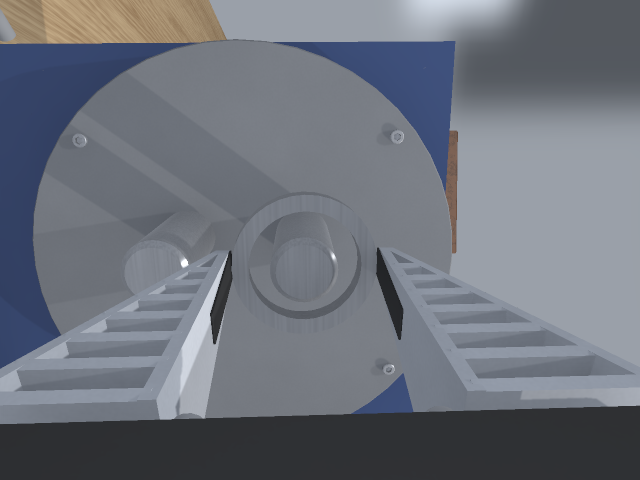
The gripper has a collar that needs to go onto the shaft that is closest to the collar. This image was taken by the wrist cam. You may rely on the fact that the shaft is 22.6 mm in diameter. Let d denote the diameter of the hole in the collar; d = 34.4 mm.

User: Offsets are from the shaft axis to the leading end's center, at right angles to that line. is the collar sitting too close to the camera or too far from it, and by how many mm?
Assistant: too close to the camera, 5 mm
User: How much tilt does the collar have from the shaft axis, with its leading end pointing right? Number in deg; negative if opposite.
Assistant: -4.2
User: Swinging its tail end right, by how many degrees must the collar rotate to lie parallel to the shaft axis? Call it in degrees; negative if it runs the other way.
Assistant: -4.2
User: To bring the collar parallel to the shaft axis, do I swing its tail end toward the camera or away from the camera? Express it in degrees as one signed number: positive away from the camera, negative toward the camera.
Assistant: -0.4
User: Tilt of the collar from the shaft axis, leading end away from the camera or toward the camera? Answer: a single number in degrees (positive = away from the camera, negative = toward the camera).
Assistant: -0.4
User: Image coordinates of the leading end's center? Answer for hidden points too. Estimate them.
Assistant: [303, 260]
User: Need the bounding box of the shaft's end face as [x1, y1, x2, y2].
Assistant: [275, 245, 332, 298]
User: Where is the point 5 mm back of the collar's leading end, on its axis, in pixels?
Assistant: [305, 265]
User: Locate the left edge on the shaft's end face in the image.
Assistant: [275, 273]
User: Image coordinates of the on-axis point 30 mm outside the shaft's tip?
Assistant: [306, 310]
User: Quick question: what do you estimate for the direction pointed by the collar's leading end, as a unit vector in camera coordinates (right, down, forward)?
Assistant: [-0.10, -0.25, 0.96]
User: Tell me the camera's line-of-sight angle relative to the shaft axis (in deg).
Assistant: 19.3 deg
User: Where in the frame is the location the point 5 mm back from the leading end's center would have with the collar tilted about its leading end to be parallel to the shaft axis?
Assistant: [304, 265]
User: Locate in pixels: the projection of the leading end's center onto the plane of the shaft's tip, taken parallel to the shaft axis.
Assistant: [303, 257]
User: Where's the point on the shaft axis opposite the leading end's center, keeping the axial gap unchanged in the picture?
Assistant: [304, 276]
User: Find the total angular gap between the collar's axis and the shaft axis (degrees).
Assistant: 4.2 deg
